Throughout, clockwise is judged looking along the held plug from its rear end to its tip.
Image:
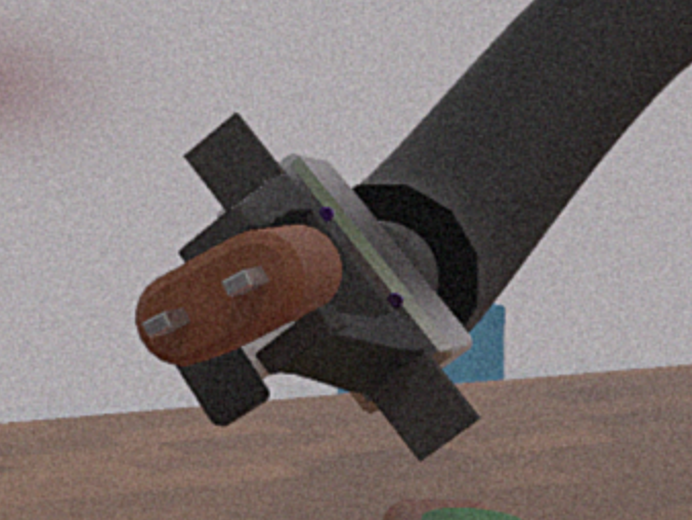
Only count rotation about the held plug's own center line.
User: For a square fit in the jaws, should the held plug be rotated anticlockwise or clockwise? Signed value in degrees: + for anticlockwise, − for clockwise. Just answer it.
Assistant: -11
